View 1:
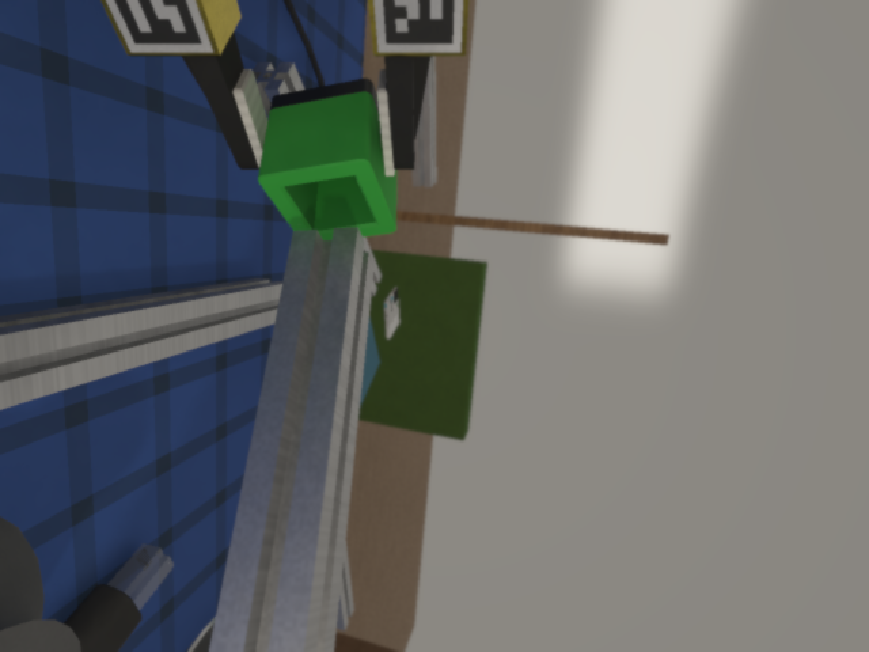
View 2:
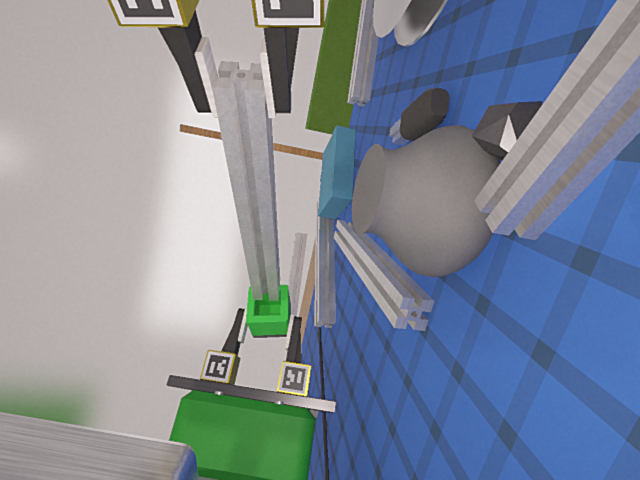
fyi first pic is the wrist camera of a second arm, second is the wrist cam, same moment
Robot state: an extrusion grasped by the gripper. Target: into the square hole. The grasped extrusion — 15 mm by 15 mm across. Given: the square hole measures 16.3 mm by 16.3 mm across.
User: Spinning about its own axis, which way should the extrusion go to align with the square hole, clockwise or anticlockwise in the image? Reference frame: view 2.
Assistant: It should go anticlockwise.

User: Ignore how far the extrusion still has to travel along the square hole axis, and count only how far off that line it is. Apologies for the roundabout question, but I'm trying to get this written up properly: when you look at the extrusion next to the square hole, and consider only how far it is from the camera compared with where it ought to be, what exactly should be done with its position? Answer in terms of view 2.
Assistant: Move it closer to the camera

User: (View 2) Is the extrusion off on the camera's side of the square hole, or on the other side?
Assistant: the other side

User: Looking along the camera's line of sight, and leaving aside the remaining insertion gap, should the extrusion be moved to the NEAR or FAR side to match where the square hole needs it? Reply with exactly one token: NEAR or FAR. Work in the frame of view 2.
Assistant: NEAR

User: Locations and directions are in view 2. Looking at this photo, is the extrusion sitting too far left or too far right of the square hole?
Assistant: It's sitting too far right.

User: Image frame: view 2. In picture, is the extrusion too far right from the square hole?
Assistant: Yes

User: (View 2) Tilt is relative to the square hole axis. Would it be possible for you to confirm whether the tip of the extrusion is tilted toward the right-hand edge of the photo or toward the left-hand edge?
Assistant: It is tilted toward the left-hand edge.

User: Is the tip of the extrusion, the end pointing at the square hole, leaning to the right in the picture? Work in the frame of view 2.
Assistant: No

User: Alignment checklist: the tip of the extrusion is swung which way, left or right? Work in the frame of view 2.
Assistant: left
